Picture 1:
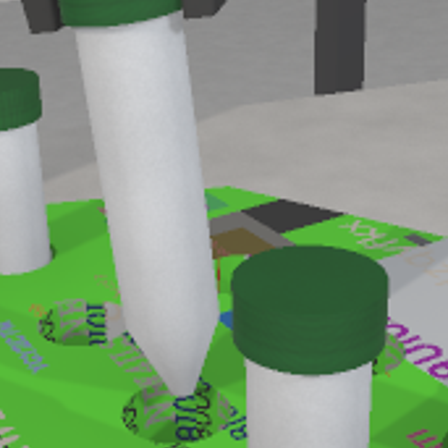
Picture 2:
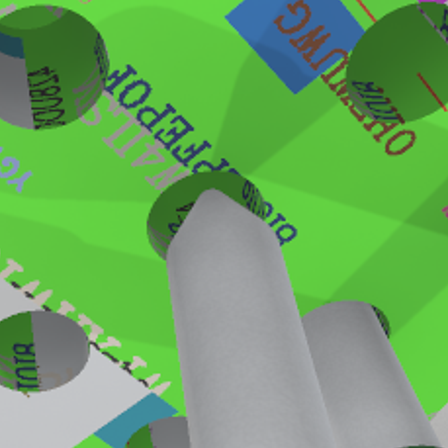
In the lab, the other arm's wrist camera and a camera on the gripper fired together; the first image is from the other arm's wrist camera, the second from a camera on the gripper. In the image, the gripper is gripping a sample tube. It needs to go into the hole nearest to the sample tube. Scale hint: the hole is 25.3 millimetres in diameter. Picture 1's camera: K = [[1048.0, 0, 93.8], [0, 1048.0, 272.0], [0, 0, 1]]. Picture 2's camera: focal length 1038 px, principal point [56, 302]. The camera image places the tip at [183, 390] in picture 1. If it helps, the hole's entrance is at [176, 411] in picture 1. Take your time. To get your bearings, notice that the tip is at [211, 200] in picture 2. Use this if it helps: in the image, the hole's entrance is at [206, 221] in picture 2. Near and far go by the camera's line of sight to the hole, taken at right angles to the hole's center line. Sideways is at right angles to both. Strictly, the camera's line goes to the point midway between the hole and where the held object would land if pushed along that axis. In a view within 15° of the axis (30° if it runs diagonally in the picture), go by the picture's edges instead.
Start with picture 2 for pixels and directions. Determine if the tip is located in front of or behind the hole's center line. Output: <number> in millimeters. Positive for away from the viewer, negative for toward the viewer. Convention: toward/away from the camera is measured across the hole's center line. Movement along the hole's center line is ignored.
-6
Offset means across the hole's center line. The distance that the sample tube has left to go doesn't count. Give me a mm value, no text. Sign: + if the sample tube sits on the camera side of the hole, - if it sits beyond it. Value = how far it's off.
6
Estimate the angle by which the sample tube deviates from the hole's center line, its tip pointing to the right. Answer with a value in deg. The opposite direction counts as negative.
5
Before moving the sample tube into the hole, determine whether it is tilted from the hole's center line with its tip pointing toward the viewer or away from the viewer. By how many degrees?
2° away
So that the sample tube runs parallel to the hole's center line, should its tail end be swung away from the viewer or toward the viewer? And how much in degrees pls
2° away
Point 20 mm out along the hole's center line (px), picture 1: [172, 336]
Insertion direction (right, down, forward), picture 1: [0.08, 0.89, 0.45]
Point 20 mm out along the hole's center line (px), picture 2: [226, 281]
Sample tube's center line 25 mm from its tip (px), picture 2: [226, 275]
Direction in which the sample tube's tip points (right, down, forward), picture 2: [0.00, -0.64, 0.77]
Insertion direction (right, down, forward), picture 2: [-0.09, -0.64, 0.77]
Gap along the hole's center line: 2 mm
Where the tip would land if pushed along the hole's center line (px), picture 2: [209, 195]
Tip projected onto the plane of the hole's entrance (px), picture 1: [183, 396]
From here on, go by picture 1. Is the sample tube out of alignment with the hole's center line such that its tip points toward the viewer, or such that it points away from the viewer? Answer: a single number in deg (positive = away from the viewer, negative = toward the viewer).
-1
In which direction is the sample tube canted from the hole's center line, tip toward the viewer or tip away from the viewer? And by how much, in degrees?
1° toward
